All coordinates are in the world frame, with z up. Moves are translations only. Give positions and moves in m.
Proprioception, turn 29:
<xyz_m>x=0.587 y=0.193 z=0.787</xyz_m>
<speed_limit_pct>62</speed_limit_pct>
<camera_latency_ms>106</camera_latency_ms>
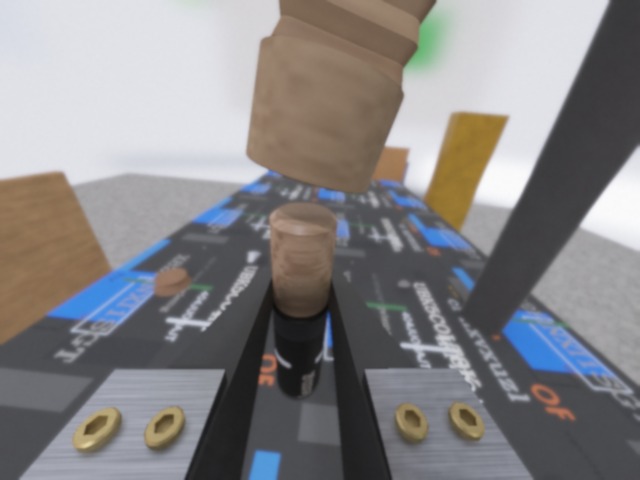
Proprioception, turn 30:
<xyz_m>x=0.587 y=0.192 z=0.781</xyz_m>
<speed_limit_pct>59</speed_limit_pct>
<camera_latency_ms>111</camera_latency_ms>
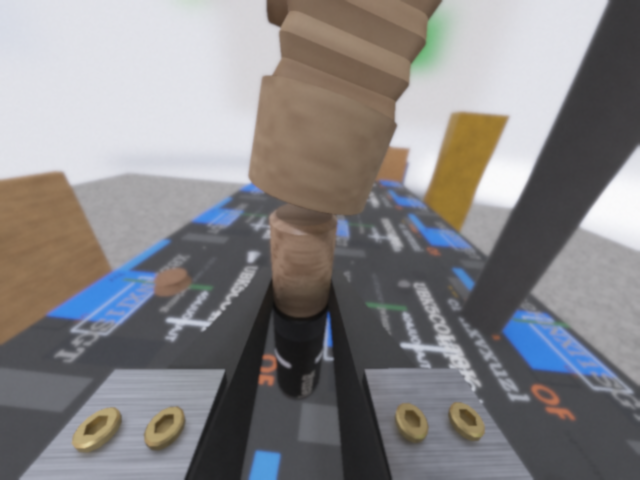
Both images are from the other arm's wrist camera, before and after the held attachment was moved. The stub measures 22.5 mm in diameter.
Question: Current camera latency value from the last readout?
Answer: 111 ms
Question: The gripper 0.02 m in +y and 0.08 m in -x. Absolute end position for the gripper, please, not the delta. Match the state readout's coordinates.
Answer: x=0.507 y=0.212 z=0.781
